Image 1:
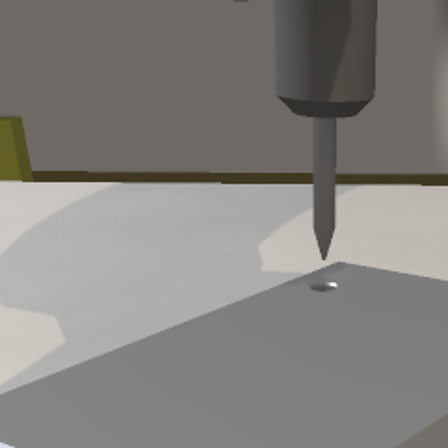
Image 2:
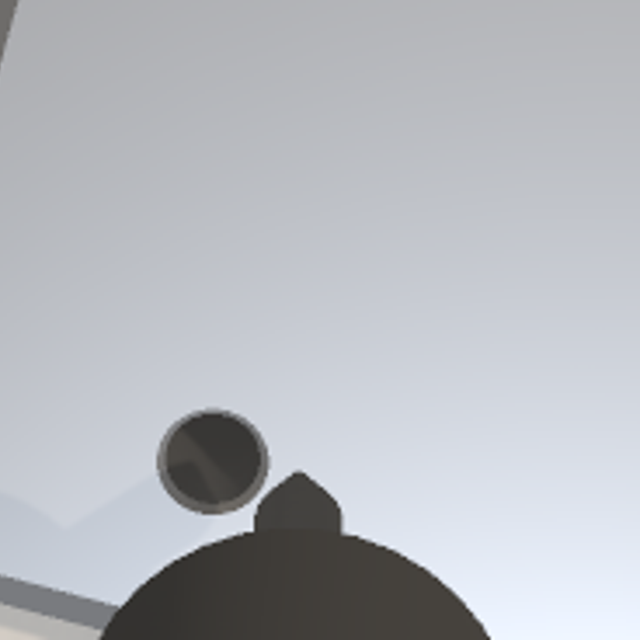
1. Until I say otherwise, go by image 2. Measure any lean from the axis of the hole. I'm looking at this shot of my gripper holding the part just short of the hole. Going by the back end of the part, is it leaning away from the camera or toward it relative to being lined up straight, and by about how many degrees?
Toward the camera, 4°
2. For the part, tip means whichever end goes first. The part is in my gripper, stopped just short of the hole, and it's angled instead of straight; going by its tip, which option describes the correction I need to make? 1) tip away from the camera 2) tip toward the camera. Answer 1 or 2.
2
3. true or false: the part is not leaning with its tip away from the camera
false
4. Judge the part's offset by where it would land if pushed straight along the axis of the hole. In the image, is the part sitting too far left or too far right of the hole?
Right
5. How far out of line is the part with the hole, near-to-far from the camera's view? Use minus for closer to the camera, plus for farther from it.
-1.3 mm
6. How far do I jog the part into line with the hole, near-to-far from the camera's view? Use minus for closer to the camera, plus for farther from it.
+1.3 mm
